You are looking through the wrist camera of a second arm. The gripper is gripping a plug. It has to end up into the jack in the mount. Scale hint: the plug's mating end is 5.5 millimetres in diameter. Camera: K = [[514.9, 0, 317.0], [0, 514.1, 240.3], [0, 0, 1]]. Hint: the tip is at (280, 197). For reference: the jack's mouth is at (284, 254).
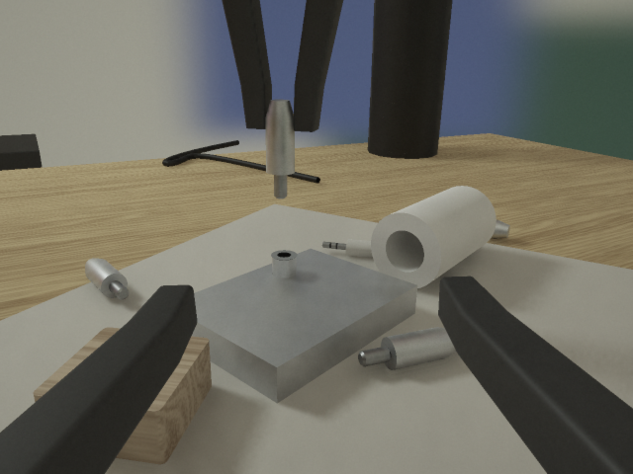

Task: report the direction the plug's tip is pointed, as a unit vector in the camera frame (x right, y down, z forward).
[-0.02, 0.94, 0.35]

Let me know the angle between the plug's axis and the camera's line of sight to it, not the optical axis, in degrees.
74.4

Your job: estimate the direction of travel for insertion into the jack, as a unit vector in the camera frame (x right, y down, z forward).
[-0.02, 0.94, 0.35]

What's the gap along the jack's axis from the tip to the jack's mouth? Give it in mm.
25.7 mm

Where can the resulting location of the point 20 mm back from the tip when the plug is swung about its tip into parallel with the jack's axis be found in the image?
(280, 150)

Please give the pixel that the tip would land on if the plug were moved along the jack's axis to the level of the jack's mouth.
(280, 254)

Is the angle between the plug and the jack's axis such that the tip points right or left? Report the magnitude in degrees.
0.0°

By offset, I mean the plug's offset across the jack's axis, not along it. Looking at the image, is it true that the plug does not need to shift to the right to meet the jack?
No

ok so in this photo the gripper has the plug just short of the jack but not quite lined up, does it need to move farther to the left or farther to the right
farther to the right
